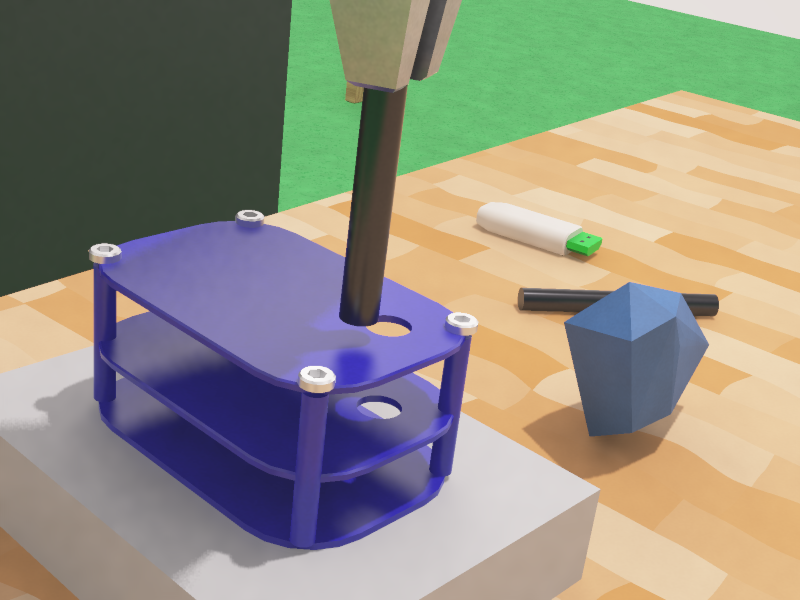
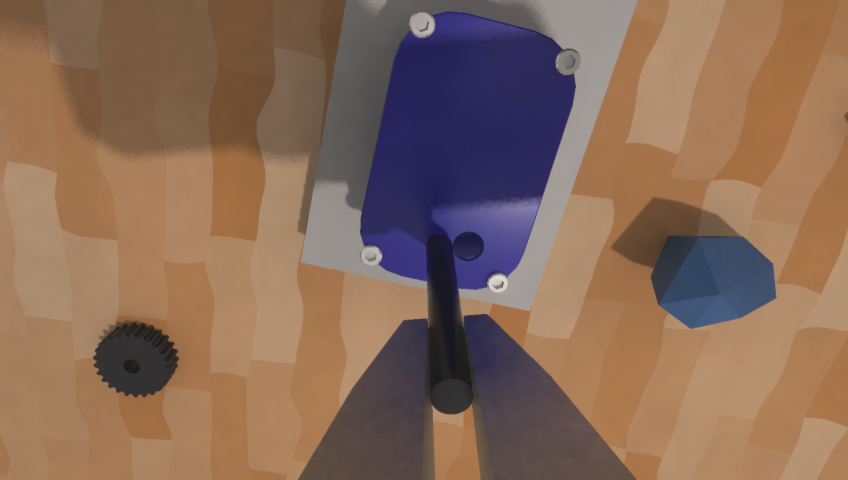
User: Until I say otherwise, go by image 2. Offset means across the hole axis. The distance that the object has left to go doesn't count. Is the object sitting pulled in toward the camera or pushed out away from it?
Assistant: Pulled in toward the camera, 3 mm.
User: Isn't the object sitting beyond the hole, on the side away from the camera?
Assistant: No
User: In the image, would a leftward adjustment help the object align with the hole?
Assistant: No
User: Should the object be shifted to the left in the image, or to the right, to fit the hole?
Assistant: It should be shifted to the right.
